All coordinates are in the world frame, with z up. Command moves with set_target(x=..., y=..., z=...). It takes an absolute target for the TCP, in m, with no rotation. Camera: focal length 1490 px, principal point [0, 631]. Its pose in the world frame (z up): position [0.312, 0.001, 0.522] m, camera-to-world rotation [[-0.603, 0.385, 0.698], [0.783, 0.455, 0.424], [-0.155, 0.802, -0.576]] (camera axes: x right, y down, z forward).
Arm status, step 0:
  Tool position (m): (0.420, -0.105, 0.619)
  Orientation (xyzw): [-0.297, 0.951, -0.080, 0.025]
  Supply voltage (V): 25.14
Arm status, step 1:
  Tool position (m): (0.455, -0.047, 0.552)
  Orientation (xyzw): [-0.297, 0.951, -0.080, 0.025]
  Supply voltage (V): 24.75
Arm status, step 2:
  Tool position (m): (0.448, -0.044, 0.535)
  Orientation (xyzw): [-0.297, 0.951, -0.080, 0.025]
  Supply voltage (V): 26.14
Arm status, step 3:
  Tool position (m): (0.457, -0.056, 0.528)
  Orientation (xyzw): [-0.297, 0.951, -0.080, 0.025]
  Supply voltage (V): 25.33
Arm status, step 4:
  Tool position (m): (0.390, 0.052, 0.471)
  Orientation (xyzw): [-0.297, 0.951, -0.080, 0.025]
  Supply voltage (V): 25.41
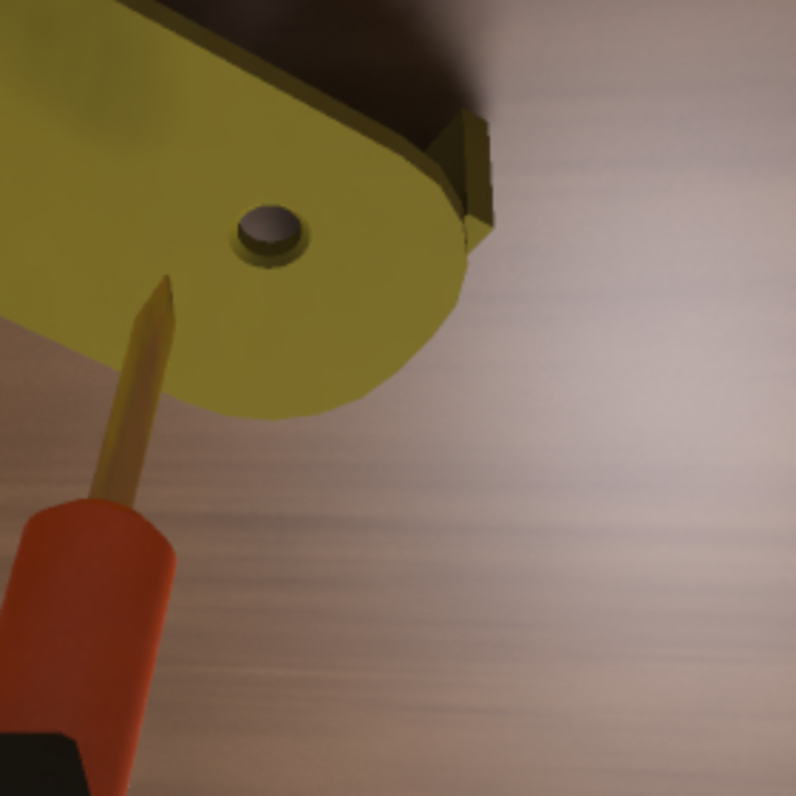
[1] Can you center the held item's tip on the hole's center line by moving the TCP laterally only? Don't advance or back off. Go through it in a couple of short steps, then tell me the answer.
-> Now at (0.390, 0.052, 0.471)
Move by (-0.004, 0.008, 0.000)
x: 0.390 - 0.004 = 0.386
y: 0.052 + 0.008 = 0.060
z: 0.471 + 0.000 = 0.471
Answer: set_target(x=0.386, y=0.060, z=0.471)
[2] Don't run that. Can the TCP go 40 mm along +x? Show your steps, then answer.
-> Now at (0.390, 0.052, 0.471)
Move by (0.040, 0.000, 0.000)
x: 0.390 + 0.040 = 0.430
y: 0.052 + 0.000 = 0.052
z: 0.471 + 0.000 = 0.471
Answer: set_target(x=0.430, y=0.052, z=0.471)
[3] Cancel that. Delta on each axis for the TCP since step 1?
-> (-0.065, 0.099, -0.081)
